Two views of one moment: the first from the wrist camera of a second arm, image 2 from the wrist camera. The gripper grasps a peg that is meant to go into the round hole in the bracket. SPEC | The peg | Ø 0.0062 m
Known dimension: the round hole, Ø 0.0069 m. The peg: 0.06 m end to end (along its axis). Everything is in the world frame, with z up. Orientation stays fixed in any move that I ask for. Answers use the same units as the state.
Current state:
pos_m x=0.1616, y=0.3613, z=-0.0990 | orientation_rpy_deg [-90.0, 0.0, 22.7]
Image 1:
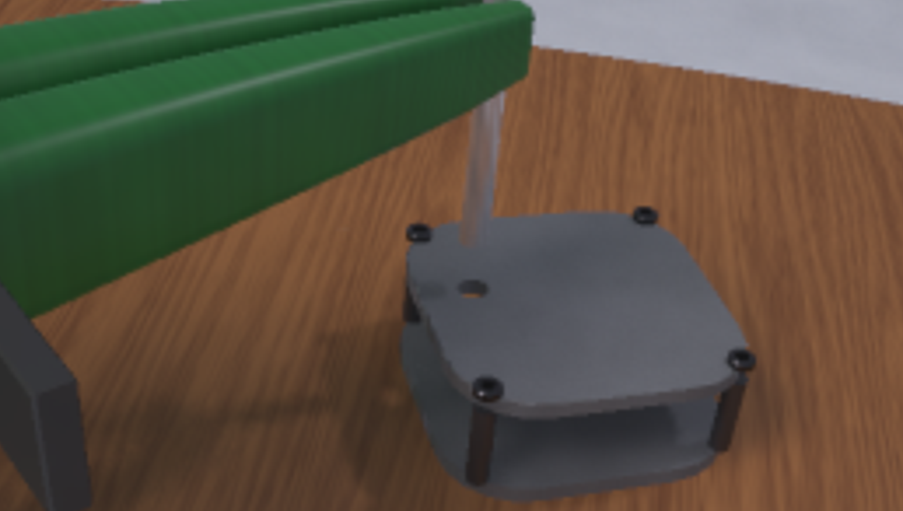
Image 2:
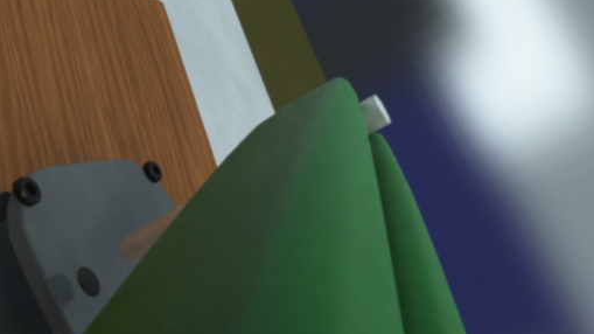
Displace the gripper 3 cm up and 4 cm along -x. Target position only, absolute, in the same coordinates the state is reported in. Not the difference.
x=0.1216, y=0.3613, z=-0.0690
